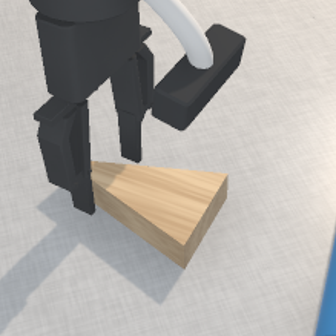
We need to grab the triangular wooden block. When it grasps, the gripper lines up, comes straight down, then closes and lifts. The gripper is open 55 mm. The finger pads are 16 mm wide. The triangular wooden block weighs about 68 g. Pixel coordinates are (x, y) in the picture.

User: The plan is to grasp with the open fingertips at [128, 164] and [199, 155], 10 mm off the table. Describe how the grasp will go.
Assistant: The fingers miss it, and close on air.
